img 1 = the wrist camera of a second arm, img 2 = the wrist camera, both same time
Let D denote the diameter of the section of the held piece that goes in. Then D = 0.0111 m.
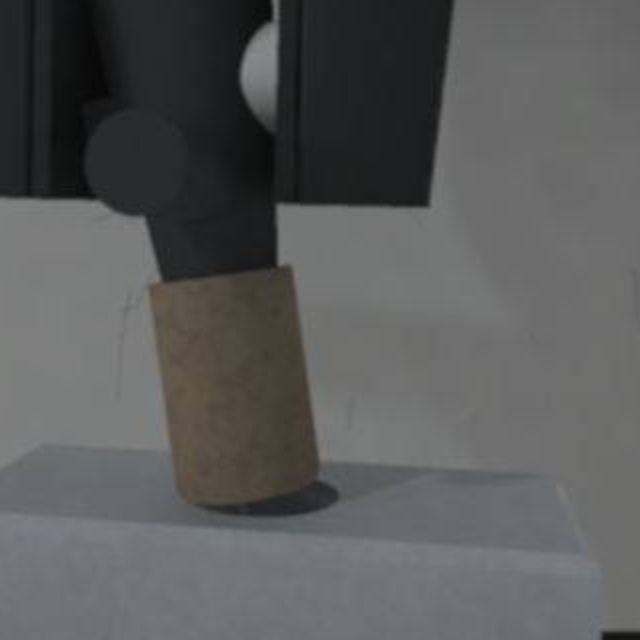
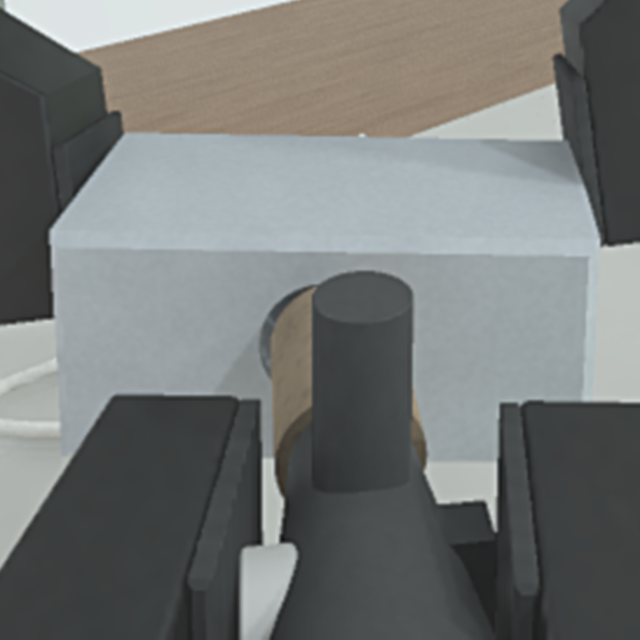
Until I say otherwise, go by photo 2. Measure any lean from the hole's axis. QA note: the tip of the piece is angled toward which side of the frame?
Left

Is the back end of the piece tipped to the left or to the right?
right

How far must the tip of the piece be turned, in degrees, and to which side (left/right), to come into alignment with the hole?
10 degrees, right

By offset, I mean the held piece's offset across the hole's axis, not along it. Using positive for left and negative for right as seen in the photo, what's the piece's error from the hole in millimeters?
-0.6 mm

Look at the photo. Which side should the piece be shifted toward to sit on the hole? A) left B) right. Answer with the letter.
A

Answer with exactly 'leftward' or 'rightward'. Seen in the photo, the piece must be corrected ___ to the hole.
leftward

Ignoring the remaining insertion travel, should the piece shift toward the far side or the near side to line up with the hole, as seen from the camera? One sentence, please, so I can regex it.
It should shift toward the far side.

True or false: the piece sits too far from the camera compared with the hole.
False
